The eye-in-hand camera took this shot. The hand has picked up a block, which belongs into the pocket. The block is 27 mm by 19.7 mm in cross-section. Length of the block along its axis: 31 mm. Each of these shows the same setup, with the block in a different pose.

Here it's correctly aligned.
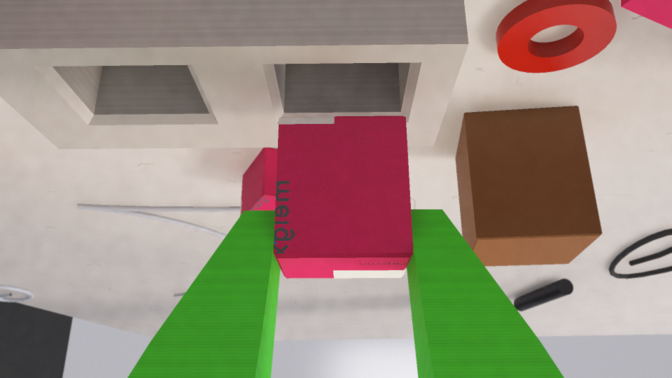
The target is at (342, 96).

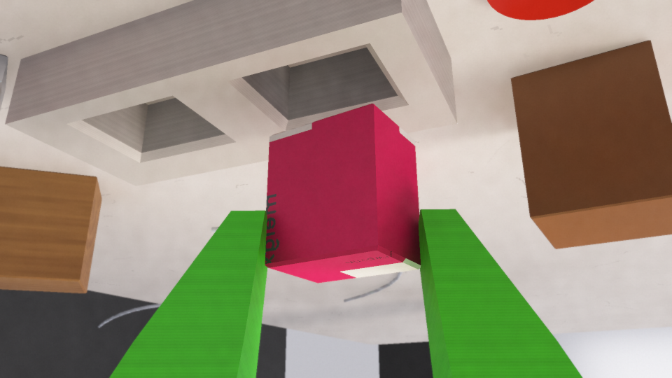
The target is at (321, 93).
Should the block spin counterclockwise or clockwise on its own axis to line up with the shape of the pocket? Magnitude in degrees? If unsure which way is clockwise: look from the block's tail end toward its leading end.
Clockwise, 9°
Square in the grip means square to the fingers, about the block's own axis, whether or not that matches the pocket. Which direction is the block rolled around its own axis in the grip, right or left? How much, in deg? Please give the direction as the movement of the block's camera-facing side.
Left, 32°
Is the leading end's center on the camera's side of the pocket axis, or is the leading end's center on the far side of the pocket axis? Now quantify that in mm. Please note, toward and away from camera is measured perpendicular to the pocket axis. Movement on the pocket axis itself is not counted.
Far side, 2 mm
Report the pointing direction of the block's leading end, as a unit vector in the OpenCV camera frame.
[0.00, -0.93, 0.37]

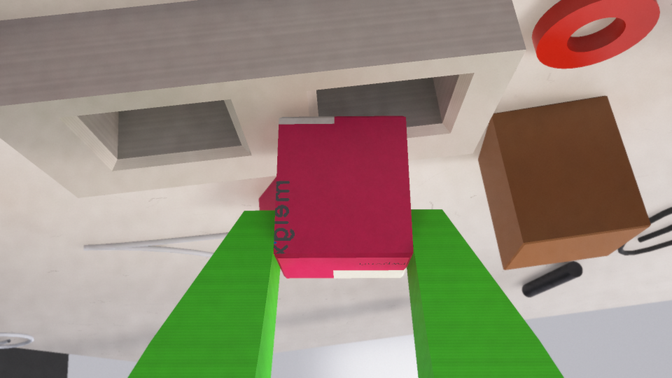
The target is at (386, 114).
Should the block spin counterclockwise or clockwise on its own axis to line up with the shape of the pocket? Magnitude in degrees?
0°
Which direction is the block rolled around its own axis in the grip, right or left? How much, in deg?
0°
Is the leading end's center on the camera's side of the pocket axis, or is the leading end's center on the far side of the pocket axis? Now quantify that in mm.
Far side, 3 mm
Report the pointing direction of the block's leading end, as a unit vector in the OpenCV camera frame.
[0.00, -0.93, 0.37]

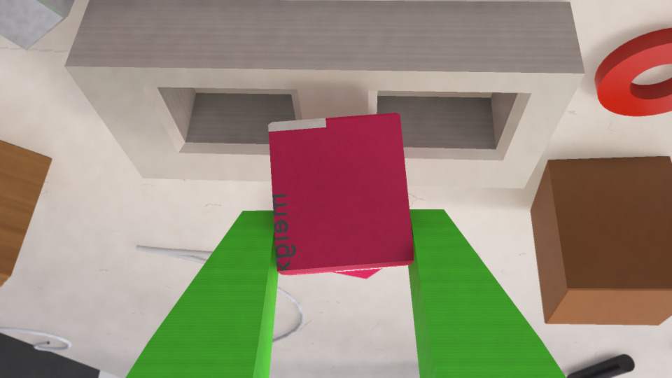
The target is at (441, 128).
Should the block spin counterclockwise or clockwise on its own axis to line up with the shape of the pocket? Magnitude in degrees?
Counterclockwise, 2°
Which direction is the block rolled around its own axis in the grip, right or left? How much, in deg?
0°
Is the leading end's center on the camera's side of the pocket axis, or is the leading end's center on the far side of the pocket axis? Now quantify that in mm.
Camera's side, 6 mm
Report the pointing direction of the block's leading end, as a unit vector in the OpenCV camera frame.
[-0.08, -0.98, 0.16]

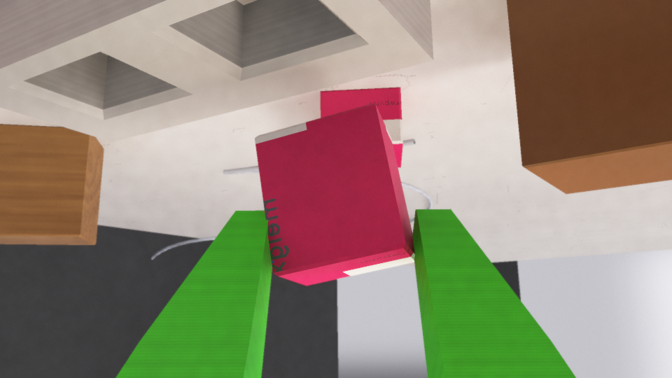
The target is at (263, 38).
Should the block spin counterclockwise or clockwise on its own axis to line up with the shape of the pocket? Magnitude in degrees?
Counterclockwise, 16°
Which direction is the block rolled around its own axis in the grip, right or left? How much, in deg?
Left, 14°
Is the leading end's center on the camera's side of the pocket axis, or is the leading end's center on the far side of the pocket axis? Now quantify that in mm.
Far side, 18 mm
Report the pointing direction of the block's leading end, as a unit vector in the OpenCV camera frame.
[-0.17, -0.93, 0.31]

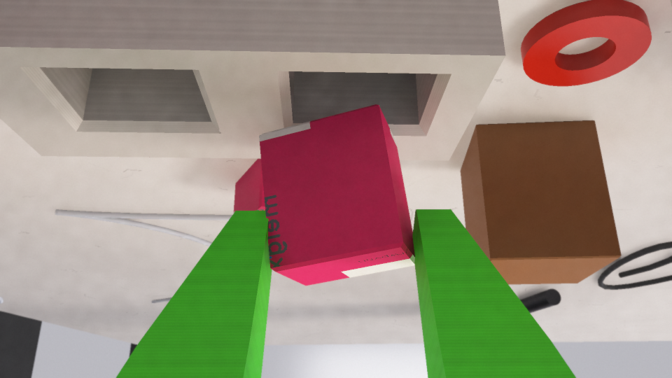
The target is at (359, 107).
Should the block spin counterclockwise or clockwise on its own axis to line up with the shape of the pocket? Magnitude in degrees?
Clockwise, 18°
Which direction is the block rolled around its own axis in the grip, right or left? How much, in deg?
Left, 16°
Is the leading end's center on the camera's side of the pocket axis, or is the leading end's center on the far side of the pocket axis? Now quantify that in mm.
Far side, 8 mm
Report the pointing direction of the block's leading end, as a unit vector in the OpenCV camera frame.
[-0.13, -0.93, 0.36]

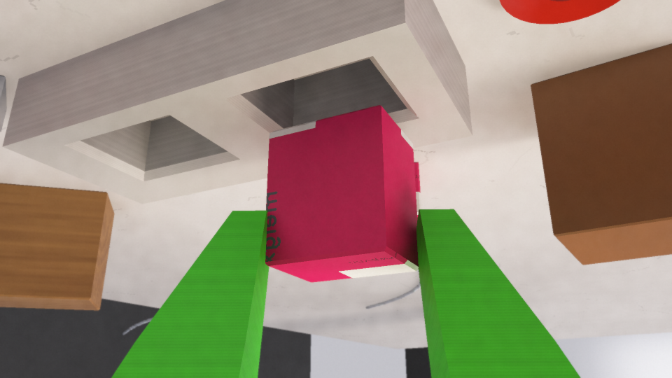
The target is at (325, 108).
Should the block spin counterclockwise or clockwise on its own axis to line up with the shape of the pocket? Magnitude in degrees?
0°
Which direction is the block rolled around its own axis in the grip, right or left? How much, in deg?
Left, 26°
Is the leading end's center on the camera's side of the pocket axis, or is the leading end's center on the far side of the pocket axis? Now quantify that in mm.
Far side, 7 mm
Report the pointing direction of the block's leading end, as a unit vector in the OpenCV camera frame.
[0.00, -0.93, 0.37]

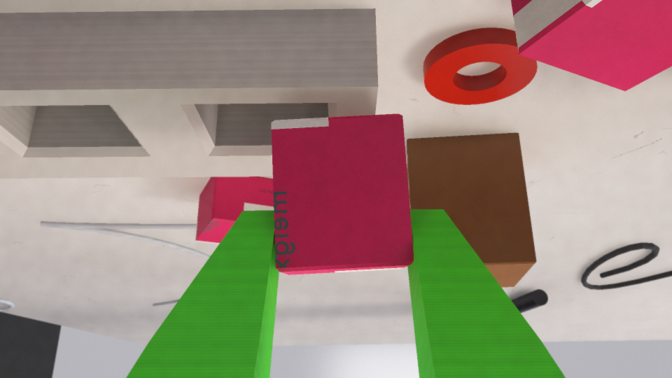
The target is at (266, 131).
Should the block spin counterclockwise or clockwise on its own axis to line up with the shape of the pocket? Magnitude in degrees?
0°
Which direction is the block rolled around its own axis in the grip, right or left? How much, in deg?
0°
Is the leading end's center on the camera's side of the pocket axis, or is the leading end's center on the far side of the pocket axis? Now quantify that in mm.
Camera's side, 10 mm
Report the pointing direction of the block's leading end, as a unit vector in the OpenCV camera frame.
[-0.05, -0.98, 0.19]
